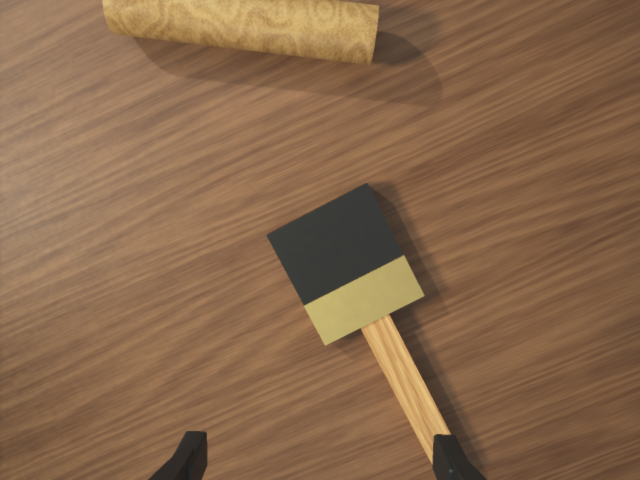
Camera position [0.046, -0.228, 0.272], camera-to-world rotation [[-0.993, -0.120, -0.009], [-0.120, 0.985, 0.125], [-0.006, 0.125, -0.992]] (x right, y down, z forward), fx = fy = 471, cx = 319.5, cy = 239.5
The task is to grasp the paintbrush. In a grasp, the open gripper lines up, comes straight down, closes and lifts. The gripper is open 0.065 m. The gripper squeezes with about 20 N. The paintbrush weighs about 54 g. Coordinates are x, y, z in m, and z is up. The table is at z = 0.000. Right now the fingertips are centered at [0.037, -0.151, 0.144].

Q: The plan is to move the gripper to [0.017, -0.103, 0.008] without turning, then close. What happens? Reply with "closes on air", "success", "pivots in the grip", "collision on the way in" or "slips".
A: collision on the way in

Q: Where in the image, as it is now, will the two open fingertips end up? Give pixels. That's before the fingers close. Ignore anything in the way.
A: [291, 398] and [401, 399]
